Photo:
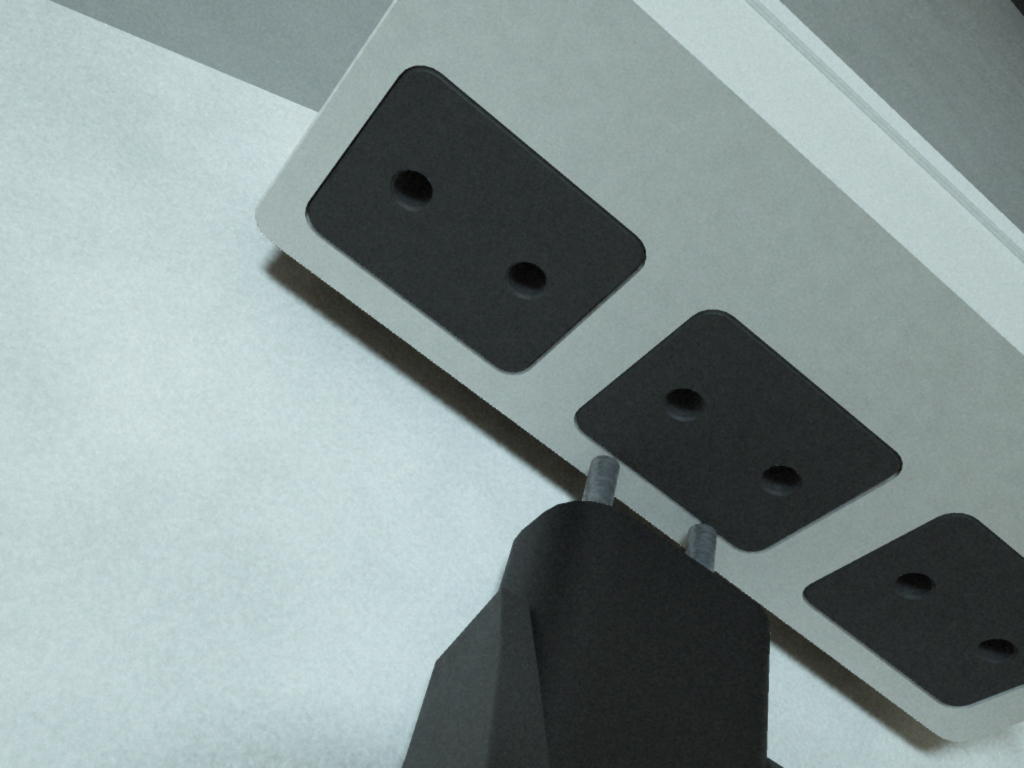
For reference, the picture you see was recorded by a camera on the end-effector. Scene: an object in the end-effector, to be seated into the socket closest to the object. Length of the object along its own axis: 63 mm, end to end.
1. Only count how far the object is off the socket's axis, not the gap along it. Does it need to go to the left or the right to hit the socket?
right

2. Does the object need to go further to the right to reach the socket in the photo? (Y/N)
Y

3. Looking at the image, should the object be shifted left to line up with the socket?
No

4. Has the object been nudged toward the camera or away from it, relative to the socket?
Away from it

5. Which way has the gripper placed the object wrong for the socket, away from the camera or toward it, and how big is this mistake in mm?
Away from the camera, 12 mm.

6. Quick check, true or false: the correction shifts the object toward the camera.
True

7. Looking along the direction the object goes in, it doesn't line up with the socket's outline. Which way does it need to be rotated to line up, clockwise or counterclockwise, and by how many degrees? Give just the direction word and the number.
clockwise 2

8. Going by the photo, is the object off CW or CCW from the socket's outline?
It's off 2° CCW.
